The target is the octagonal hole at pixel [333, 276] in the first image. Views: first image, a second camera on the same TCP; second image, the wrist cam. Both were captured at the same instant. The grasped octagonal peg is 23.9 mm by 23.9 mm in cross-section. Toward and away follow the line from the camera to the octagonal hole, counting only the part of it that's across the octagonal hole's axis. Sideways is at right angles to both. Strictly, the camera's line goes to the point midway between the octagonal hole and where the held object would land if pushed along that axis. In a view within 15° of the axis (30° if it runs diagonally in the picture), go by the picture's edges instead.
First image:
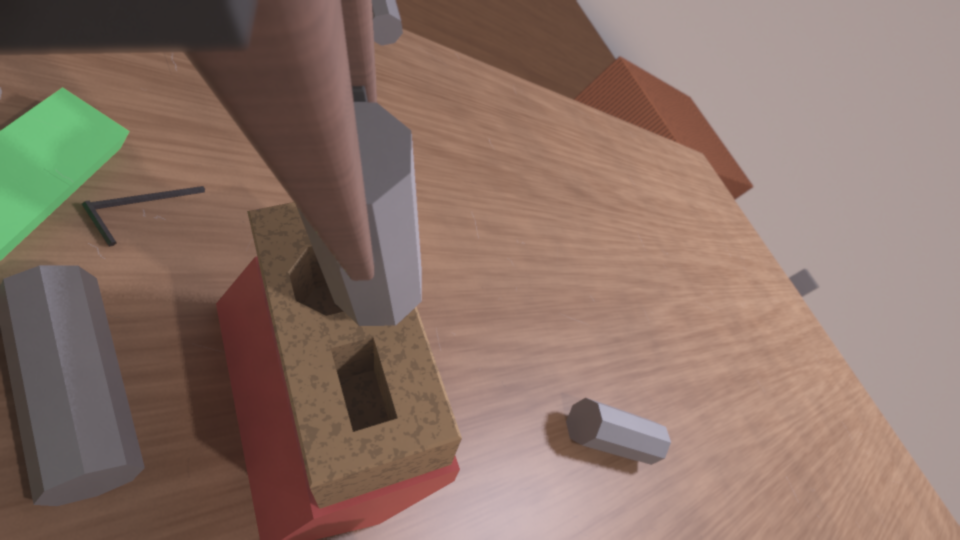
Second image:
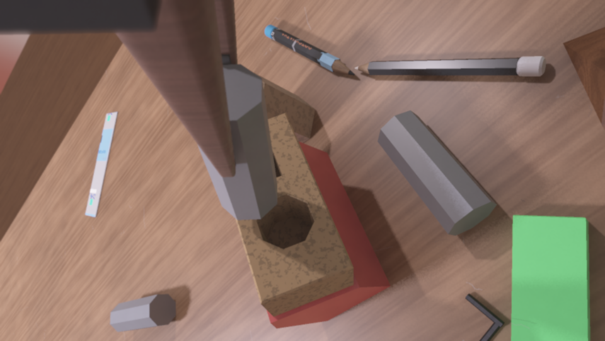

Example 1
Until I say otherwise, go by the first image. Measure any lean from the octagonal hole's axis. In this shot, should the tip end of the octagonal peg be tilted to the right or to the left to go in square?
It should be tilted to the left.

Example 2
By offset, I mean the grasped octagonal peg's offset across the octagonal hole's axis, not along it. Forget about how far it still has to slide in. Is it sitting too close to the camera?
Yes

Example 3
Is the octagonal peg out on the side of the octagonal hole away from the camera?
No

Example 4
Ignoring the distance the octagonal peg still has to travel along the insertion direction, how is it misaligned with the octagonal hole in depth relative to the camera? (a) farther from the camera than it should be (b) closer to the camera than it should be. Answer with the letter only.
b

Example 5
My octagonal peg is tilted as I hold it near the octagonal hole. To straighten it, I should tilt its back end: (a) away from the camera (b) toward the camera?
a

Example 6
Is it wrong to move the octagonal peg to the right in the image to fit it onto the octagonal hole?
Yes

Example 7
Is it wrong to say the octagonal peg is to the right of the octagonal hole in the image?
No
